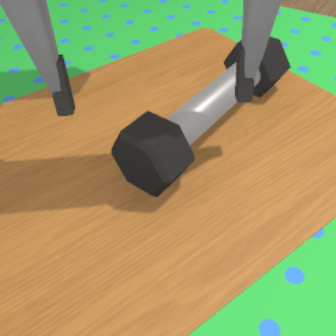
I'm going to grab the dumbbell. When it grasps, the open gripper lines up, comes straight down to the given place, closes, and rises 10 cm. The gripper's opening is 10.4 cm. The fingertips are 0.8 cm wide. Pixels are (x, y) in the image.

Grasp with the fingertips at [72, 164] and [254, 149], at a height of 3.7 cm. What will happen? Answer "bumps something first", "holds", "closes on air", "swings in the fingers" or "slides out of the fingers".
slides out of the fingers
